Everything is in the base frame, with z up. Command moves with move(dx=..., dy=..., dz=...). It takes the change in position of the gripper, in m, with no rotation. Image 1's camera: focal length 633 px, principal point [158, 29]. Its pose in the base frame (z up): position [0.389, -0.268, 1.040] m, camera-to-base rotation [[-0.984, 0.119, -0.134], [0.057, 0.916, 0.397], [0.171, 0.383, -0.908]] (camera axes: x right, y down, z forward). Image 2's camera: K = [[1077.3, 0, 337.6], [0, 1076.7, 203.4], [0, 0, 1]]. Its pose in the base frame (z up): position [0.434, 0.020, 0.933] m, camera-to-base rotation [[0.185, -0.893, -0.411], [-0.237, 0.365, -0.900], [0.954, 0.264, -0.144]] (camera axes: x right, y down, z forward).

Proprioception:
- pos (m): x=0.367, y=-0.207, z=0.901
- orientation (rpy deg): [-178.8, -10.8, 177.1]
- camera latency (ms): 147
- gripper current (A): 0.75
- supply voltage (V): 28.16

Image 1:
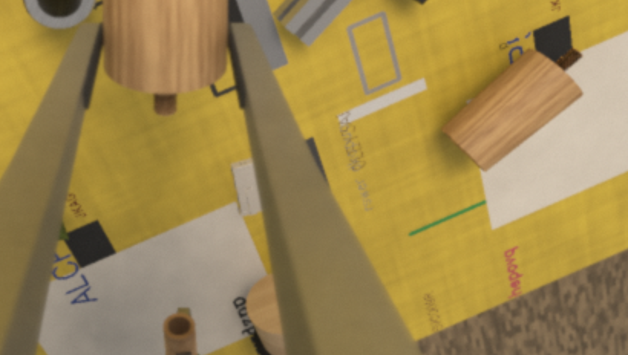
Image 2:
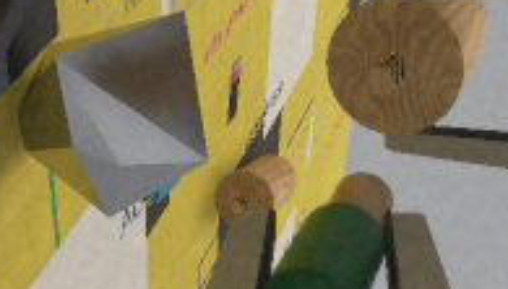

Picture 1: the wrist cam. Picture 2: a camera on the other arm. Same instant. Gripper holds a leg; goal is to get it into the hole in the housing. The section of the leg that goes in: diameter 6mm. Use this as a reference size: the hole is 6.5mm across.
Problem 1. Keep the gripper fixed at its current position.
move(dx=0.000, dy=0.000, dz=0.000)
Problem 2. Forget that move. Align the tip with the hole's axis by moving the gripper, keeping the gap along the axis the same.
move(dx=0.002, dy=0.000, dz=0.008)
